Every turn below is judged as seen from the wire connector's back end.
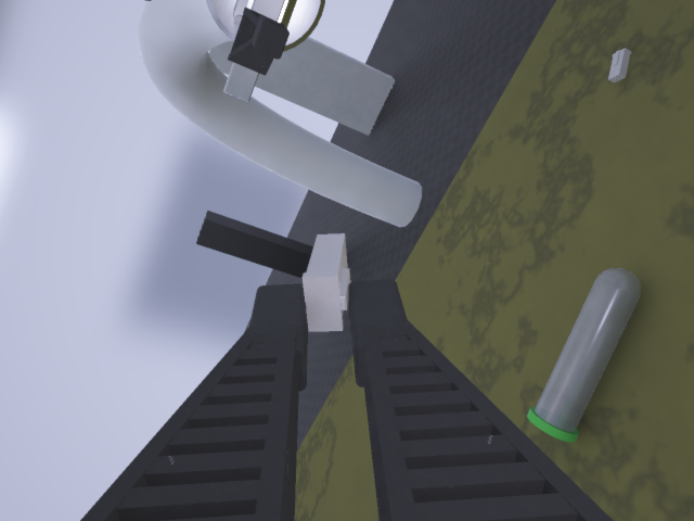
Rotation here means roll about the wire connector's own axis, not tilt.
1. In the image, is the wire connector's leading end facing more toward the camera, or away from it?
away

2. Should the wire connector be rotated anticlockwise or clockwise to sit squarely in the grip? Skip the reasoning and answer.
clockwise
